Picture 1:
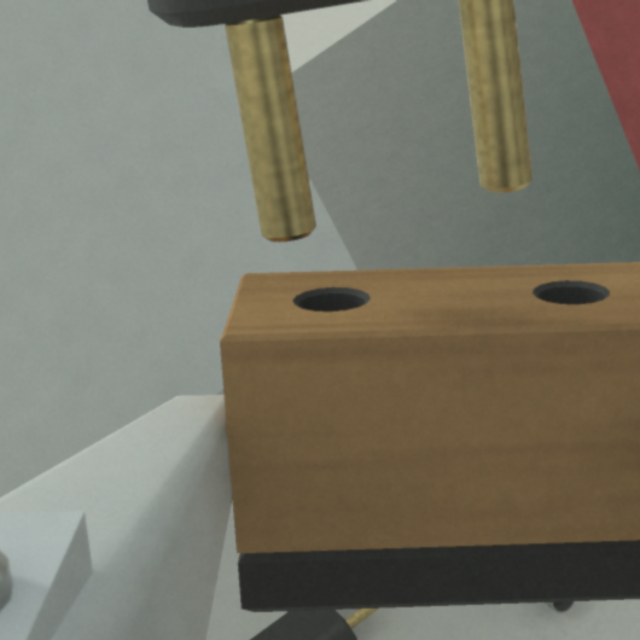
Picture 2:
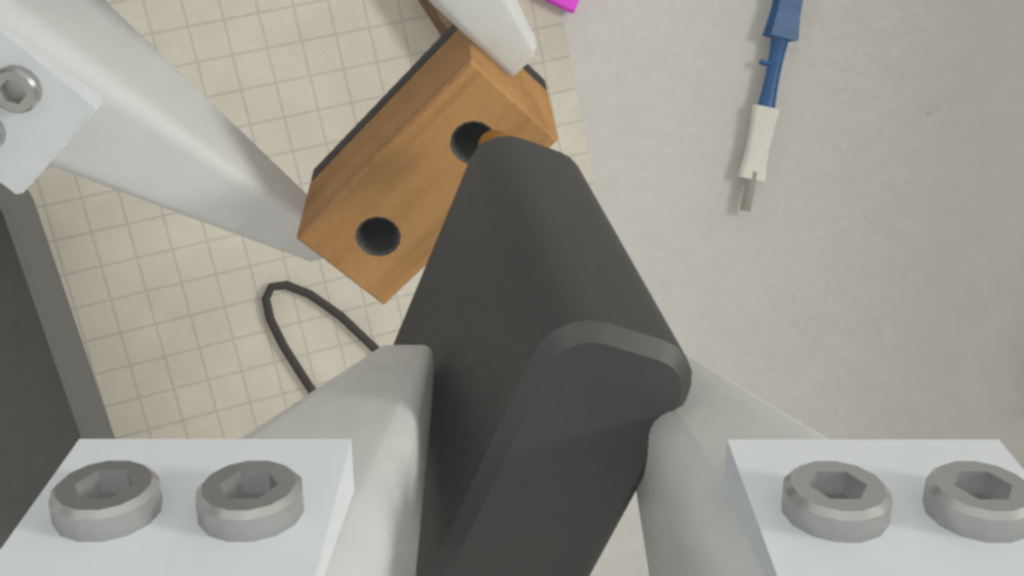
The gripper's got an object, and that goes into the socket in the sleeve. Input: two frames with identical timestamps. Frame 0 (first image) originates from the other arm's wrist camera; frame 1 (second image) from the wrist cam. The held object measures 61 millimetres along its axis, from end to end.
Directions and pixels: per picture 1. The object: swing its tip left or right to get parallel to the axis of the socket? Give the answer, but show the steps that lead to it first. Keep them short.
Tip at [401, 211]
10 mm back along its center line: [384, 86]
If it were straight, that would be at [398, 86]
The difference has a component of 13.9 px left
At about 12.84 px/mm, that's 13.9 / 12.84 = 1.1 mm
Its back end leans asin(1.1 / 10) = 6° that way, so its tip points right
=> left
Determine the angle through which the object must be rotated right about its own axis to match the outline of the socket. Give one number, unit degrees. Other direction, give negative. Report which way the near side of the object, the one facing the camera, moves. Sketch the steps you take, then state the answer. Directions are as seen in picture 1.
Across its tip, its midline runs from [264, 242] to [529, 182]
Matched to the socket, that would run from [259, 230] to [544, 192]
So it's rolled about 21° right
=> -21
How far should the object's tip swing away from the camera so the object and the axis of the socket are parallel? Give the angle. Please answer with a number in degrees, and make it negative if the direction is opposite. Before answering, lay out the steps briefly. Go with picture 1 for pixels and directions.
If it were straight, the object would be seen about 75° from end-on
It's seen about 77° from end-on
Its back end leans 77 - 75 = 2° farther from the camera, so its tip points closer to the camera
=> 2
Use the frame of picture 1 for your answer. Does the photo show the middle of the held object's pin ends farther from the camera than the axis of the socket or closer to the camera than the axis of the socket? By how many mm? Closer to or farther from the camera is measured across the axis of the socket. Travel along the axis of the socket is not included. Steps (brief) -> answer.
Picture 1: tip at [401, 211], socket at [451, 295]
Picture 2: tip at [466, 210], socket at [424, 190]
Let g be the gap along the axis, d the offset away from picture 1's camera, and s the offset to the right in picture 1
s ≈ -3.8 mm
In picture 1 it looks 6.8 mm out along the axis: 0.95 g + 0.32 d + 0.01 s = 6.8
In picture 2 it looks 5.5 mm across the axis (right is positive): 0.75 d - 0.66 s = 5.5
Solving: g = 5.9 mm, d = 4.0 mm
=> farther, 4.0 mm
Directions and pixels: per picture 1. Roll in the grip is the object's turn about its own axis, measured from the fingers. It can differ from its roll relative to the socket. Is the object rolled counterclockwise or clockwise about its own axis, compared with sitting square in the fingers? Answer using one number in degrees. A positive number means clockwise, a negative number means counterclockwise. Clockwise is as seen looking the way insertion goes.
23
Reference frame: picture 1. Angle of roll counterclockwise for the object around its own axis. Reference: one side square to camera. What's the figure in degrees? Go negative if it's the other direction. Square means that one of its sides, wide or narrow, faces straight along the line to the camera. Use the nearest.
20
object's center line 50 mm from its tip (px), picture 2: [529, 429]
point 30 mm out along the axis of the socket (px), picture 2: [420, 307]
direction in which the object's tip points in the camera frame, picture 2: [-0.15, -0.45, 0.88]
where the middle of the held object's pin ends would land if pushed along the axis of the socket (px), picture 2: [465, 190]
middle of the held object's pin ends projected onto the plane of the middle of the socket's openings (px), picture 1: [403, 281]
